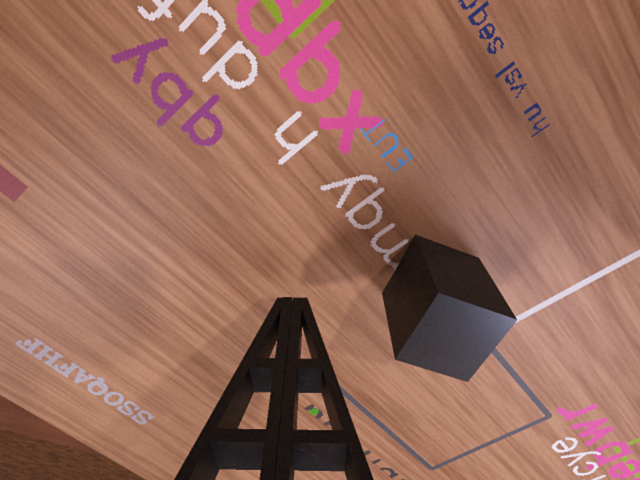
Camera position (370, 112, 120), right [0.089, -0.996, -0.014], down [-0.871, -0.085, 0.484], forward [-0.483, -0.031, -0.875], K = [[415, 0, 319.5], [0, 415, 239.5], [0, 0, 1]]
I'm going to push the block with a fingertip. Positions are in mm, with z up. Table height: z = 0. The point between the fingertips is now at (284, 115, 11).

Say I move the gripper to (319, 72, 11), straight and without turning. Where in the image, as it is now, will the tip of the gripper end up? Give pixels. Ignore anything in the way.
(444, 222)

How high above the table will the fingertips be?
11 mm

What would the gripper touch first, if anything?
The block

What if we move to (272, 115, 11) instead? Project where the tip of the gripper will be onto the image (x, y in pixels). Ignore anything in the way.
(290, 333)

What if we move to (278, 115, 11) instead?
(292, 319)

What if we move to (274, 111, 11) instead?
(302, 329)
